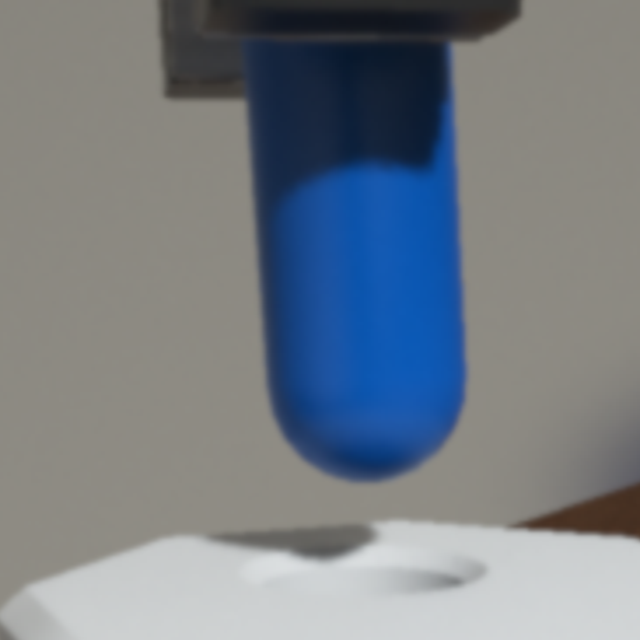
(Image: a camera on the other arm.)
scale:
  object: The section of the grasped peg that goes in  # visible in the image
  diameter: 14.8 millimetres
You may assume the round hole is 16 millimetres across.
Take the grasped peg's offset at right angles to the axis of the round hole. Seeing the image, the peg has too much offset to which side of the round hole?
The right

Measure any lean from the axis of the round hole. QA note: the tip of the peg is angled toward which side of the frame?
Right

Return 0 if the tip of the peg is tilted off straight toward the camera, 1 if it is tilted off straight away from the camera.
0

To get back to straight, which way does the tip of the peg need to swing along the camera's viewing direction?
Away from the camera

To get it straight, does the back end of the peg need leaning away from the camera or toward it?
Toward the camera
